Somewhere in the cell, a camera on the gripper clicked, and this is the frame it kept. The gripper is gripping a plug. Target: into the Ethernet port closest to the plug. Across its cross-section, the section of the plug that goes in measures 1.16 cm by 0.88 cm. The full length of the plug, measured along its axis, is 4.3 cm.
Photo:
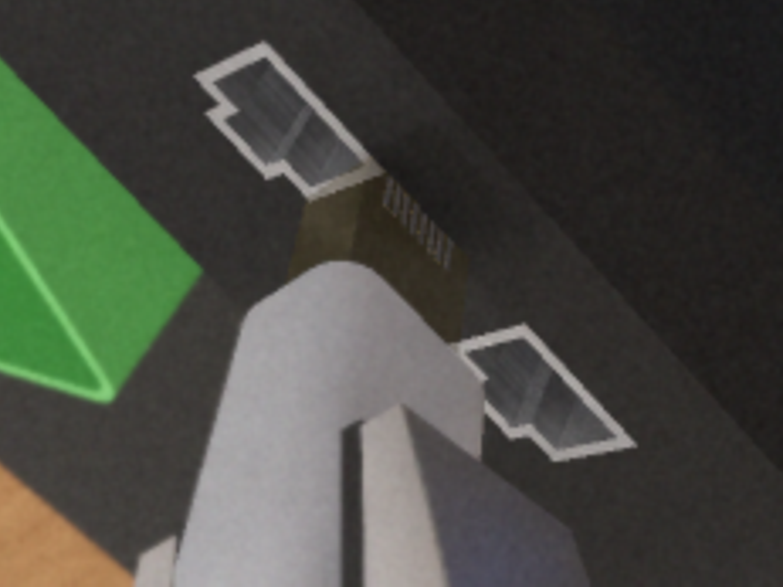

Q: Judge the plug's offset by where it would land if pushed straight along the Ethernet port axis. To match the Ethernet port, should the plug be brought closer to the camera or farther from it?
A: Closer
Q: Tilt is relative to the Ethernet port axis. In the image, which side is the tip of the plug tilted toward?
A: Left
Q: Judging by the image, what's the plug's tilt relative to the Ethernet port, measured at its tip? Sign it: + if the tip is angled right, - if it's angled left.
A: -10°
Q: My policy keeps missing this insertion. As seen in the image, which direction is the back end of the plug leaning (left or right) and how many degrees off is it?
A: Right, 10 degrees
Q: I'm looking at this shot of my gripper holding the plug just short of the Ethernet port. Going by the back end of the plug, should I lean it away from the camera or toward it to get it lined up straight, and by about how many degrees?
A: Away from the camera, 19°
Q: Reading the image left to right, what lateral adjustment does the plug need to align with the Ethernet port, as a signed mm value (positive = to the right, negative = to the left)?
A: -10.7 mm
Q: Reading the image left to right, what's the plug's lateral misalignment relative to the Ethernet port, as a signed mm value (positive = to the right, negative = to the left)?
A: +10.7 mm
